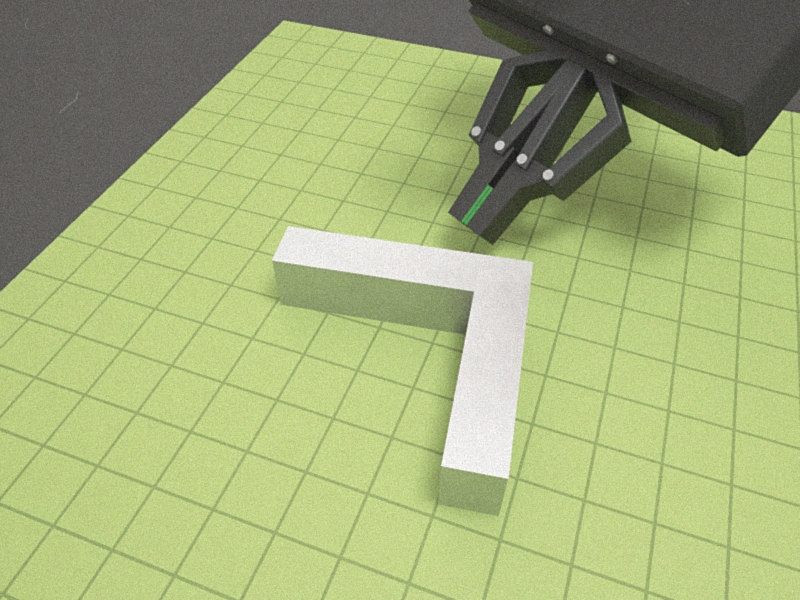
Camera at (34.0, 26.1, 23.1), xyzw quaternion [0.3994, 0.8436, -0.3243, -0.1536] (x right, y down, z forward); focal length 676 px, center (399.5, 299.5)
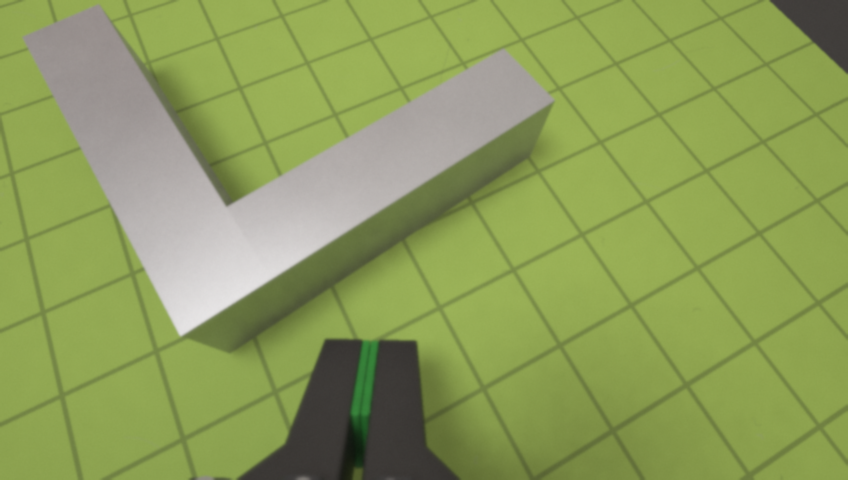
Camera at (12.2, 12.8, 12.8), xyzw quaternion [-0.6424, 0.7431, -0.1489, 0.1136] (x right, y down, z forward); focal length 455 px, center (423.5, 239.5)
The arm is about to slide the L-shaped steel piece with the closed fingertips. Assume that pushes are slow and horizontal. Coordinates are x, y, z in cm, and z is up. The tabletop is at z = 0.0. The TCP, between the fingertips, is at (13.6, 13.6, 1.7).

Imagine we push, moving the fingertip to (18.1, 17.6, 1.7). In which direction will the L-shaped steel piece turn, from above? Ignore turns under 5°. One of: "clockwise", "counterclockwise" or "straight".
clockwise
